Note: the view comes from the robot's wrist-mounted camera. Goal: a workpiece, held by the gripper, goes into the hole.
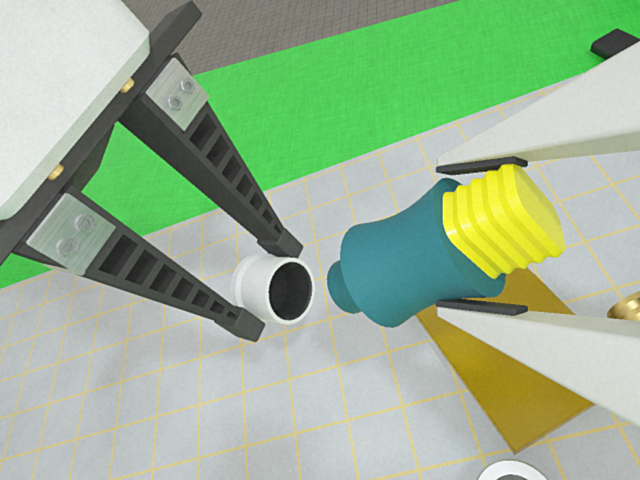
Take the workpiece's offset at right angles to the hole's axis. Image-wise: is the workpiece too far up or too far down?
Too far up
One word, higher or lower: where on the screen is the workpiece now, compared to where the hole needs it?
higher
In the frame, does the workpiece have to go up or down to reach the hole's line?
It has to go down in the frame.
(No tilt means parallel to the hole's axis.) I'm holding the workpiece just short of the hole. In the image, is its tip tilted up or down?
Down
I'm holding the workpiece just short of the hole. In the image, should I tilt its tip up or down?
Up
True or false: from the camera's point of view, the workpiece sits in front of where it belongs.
True
